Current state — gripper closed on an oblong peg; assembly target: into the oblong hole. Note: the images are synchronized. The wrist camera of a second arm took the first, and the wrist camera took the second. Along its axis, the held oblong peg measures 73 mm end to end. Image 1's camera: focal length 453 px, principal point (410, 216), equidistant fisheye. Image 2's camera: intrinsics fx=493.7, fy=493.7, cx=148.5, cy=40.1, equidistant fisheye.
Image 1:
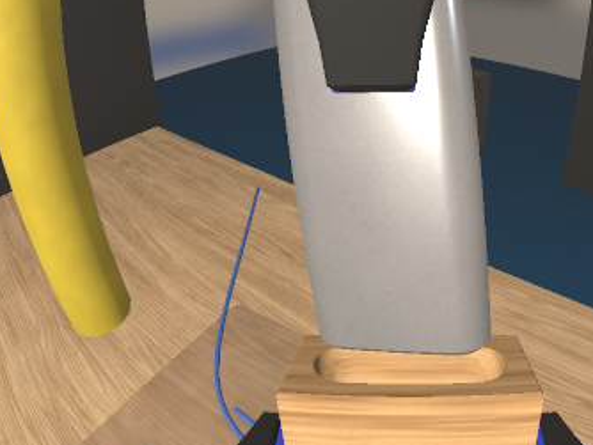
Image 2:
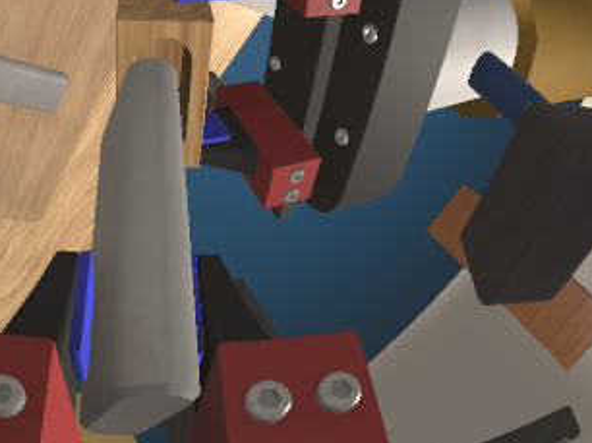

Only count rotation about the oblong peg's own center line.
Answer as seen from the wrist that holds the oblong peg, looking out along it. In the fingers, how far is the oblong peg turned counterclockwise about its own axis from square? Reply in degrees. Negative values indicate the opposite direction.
-16
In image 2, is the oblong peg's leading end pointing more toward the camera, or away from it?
away
